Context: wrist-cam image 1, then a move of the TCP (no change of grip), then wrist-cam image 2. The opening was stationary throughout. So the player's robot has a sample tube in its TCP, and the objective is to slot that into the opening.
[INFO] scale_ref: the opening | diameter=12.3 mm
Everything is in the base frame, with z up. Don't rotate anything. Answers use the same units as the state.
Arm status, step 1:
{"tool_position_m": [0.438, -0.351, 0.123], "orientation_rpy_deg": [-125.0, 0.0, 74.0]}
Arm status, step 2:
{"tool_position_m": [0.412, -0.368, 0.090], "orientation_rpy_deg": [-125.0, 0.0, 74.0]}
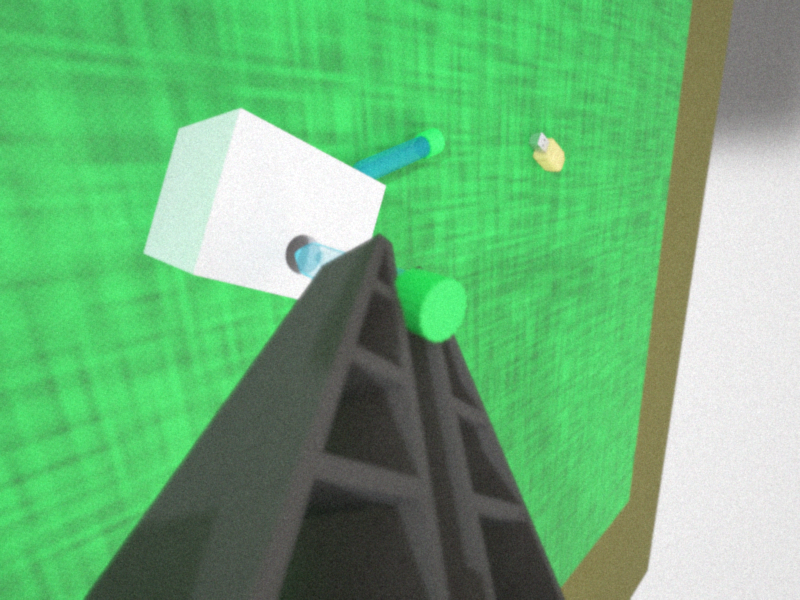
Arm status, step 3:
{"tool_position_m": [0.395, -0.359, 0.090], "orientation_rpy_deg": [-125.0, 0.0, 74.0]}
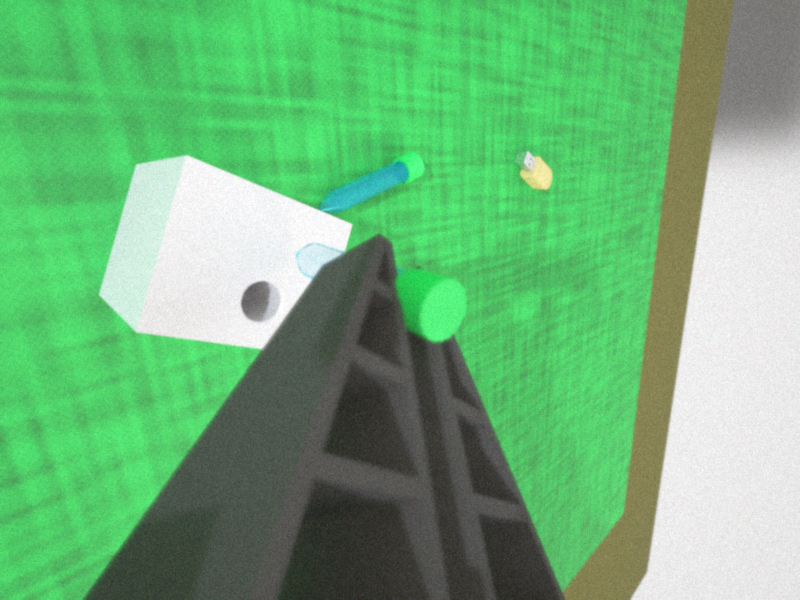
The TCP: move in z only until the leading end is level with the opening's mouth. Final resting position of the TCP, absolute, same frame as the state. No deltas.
[0.395, -0.359, 0.086]
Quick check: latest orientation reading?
[-125.0, 0.0, 74.0]
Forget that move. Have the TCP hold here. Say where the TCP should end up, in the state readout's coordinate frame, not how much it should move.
[0.395, -0.359, 0.090]
